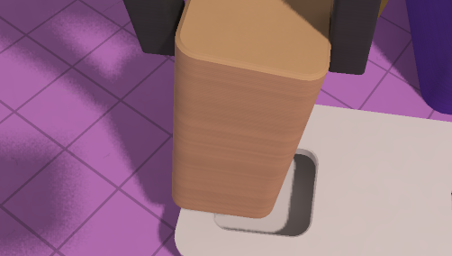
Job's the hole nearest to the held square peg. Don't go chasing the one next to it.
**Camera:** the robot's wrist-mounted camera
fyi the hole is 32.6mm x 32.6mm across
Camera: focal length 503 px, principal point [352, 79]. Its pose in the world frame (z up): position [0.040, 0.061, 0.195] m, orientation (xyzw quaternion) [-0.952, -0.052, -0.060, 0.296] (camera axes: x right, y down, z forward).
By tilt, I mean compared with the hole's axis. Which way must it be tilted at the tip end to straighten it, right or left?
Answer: right

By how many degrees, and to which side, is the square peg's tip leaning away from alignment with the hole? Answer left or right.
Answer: 8 degrees, left

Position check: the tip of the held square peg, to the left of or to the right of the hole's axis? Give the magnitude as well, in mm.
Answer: 12.2 mm left

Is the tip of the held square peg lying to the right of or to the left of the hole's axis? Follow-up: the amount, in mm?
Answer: 12.2 mm left

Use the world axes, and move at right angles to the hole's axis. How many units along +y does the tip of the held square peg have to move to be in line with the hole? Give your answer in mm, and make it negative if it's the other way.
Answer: 1.3

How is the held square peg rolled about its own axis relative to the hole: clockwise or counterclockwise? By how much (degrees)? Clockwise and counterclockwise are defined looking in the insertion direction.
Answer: 1° counterclockwise

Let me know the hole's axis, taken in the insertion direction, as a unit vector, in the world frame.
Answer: [0.00, 0.00, -1.00]

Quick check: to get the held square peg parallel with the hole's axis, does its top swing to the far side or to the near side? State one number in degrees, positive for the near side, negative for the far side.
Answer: 2

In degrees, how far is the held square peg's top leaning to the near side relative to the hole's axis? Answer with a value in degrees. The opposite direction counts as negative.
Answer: -2

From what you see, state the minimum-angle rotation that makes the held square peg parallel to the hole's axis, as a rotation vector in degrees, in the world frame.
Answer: [4, -8, 0]

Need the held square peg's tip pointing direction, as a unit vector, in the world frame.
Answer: [-0.13, -0.08, -0.99]
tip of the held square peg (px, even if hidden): [229, 169]
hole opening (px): [267, 186]
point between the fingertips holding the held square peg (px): [257, 47]
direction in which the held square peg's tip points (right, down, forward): [-0.28, 0.60, 0.75]
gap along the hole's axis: 13.6 mm
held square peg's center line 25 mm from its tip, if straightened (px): [224, 133]
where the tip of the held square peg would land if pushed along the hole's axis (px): [231, 185]
